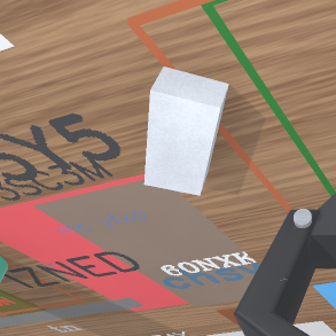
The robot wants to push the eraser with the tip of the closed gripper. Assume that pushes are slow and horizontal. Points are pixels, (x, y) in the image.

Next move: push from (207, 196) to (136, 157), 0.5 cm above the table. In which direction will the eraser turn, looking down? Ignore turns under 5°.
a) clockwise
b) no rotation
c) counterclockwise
a
